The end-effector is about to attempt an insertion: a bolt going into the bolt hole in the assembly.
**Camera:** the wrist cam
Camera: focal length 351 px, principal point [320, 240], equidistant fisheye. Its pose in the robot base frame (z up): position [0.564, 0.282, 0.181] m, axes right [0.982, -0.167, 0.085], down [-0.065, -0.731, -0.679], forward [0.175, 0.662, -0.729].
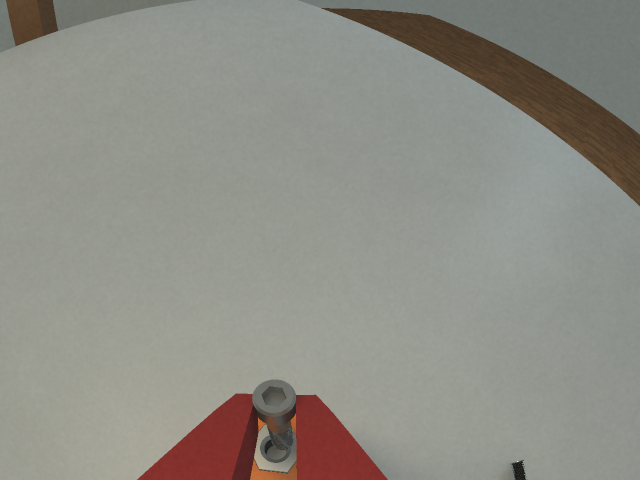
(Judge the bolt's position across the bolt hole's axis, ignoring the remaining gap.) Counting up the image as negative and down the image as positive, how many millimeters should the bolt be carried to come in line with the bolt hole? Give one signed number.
+1 mm
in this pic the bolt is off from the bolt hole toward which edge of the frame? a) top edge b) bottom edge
a
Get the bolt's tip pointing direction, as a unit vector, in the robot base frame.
[0.03, -0.21, -0.98]
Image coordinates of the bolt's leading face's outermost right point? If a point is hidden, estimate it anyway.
[293, 440]
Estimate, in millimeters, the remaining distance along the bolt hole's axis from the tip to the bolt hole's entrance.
Unclear from nearly end-on: roughly 7 to 23 mm. A look from the side would settle it.
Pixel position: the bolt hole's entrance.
[275, 448]
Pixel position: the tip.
[282, 440]
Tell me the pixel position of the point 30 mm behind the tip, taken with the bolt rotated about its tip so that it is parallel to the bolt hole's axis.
[281, 422]
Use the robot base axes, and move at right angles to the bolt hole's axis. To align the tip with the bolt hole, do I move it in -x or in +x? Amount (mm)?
-x, 3 mm
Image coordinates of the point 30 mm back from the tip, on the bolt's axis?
[275, 402]
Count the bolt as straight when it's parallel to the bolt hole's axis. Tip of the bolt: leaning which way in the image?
Right
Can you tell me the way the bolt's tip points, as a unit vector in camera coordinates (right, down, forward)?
[-0.01, 0.82, 0.58]
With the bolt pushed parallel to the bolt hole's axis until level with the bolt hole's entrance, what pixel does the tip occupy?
[282, 445]
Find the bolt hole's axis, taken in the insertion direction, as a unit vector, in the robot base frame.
[0.00, 0.00, -1.00]
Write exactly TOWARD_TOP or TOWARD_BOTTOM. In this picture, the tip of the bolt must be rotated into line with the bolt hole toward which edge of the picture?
TOWARD_TOP
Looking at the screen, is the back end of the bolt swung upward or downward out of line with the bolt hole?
upward
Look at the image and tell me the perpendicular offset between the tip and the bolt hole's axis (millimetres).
3 mm
